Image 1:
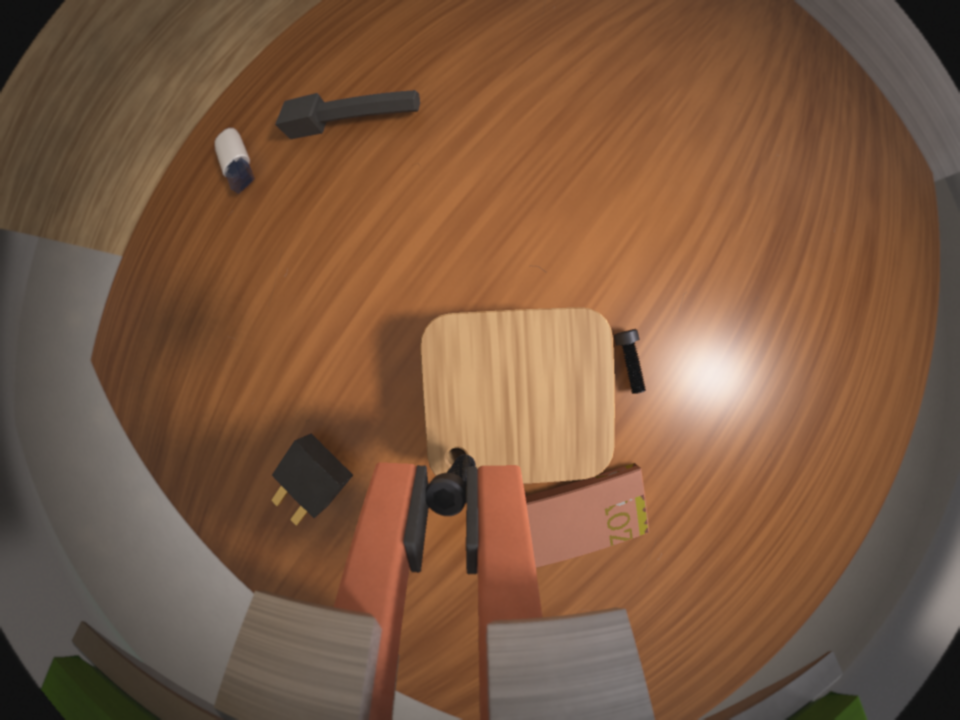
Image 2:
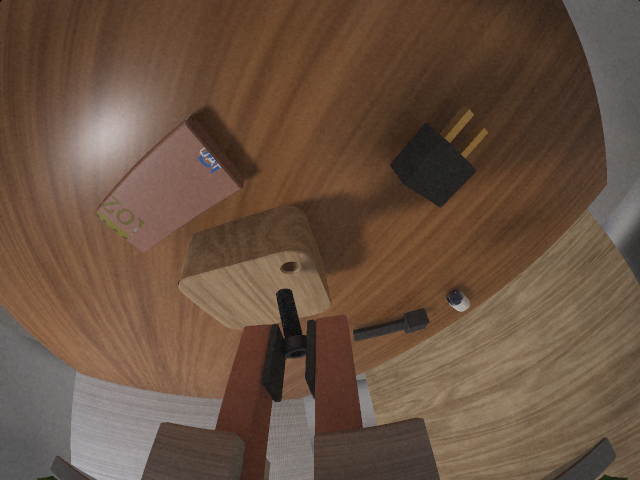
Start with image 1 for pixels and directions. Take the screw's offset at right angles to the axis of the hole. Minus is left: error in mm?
3 mm
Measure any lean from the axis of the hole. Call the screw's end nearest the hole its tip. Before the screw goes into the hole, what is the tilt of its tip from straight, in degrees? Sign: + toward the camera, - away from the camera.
+4°
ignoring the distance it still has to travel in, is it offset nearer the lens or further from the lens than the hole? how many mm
nearer the lens, 2 mm
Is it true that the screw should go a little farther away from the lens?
Yes
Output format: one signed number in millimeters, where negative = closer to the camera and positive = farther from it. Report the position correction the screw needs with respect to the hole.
2
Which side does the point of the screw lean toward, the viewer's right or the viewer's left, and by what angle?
The viewer's right, 5°
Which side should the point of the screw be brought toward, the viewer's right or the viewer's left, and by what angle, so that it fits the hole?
The viewer's left, 5°
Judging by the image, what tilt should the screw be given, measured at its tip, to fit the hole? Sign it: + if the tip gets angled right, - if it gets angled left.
-5°
